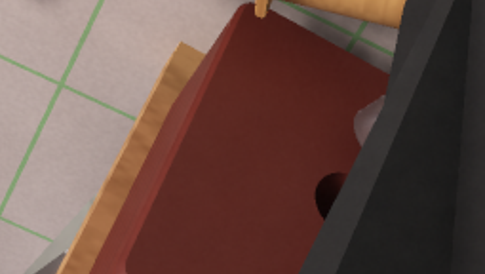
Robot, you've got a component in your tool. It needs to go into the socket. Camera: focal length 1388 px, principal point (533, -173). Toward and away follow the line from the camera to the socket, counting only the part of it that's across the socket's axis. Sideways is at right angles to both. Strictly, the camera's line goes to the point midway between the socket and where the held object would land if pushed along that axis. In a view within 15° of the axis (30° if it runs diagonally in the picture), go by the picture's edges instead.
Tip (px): (373, 140)
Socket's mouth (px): (348, 204)
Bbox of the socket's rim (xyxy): [315, 172, 381, 237]
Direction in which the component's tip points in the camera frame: [-0.81, 0.54, 0.21]
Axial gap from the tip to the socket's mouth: 1.6 mm
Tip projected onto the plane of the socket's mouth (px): (366, 148)
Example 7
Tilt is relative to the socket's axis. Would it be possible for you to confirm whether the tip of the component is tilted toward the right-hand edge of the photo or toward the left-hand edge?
It is tilted toward the left-hand edge.
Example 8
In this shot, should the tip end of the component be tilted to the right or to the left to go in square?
It should be tilted to the right.
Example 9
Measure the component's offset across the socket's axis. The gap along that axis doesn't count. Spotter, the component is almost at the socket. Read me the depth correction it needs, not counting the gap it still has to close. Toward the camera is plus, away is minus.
+8.7 mm
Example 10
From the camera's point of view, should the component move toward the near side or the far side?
Toward the near side.
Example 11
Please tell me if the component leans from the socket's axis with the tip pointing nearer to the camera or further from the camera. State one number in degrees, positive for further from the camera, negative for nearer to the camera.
-18
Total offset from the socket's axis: 9.1 mm
